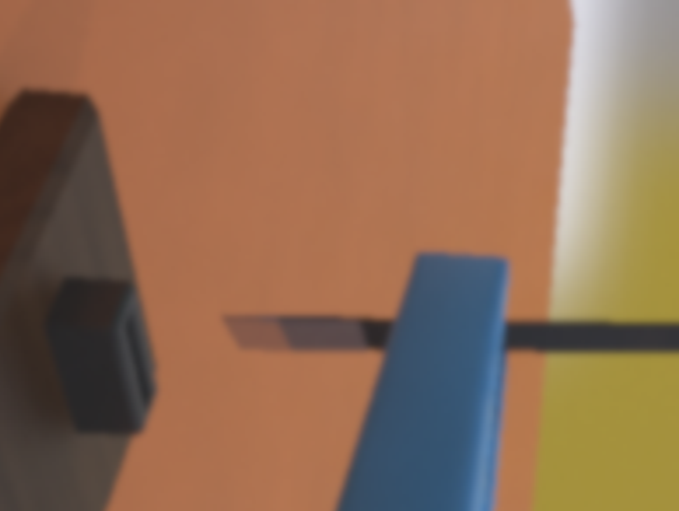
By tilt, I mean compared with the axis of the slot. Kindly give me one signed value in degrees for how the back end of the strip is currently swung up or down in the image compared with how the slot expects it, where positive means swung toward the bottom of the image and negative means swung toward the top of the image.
-3°
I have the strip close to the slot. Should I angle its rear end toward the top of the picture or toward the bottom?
Bottom
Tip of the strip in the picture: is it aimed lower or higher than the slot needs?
lower
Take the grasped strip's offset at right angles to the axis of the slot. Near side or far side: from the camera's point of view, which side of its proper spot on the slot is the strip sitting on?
Far side
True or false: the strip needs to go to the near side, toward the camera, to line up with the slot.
True
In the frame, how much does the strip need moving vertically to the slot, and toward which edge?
2.5 mm, toward the bottom edge
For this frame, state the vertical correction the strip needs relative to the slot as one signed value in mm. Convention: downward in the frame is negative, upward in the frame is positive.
-2.5 mm
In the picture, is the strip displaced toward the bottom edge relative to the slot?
No
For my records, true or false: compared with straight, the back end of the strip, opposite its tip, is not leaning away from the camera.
False
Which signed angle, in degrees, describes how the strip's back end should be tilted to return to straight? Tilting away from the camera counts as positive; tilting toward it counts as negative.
-3°
